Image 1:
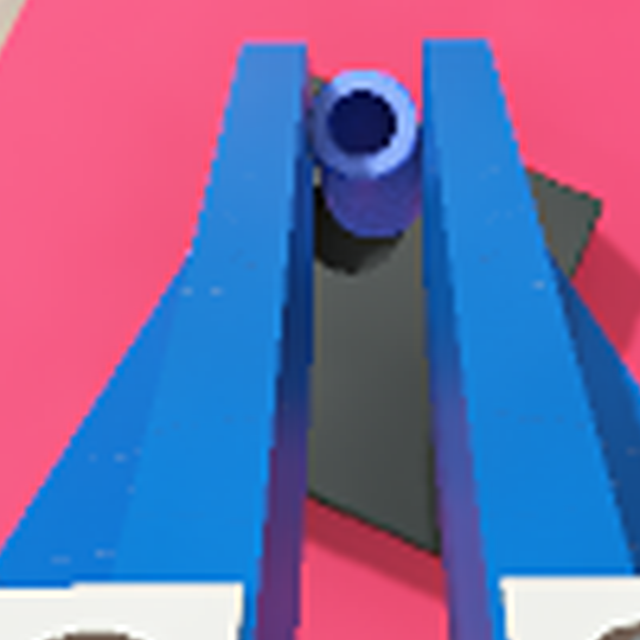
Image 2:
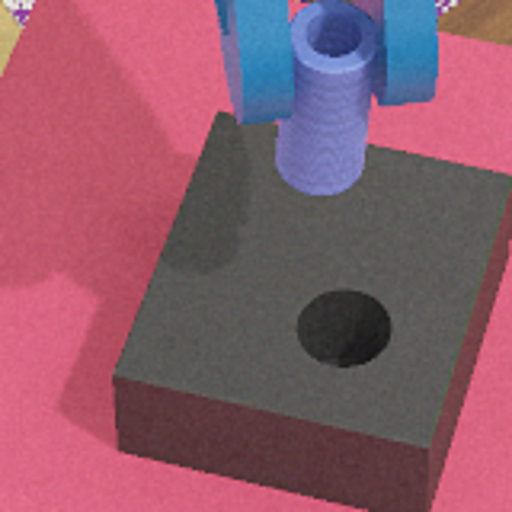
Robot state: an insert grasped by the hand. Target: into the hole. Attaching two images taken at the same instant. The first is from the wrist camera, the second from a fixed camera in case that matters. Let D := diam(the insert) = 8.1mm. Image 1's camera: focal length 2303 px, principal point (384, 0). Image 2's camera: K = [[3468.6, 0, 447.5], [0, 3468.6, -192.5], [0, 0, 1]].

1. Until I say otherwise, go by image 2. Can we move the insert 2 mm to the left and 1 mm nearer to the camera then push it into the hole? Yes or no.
No. That move goes the wrong way. Swing the insert's top 3.7 degrees to the left and 3.3 degrees further from the camera, pivoting on its tip. Move the insert 2 mm to the right and 1 mm nearer to the camera. Then push it straight in.
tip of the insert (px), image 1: (376, 187)
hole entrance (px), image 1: (351, 222)
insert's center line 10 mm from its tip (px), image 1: (369, 155)
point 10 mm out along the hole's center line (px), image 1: (350, 203)
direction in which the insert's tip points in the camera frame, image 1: [0.05, 0.32, 0.95]
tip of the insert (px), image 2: (319, 159)
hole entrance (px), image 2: (344, 328)
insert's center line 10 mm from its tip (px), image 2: (326, 94)
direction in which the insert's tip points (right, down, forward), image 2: [-0.09, 0.66, 0.75]
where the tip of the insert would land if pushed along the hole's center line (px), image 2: (320, 320)
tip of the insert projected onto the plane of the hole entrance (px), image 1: (376, 235)
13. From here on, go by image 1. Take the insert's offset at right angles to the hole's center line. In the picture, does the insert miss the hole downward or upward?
It misses downward in the picture.
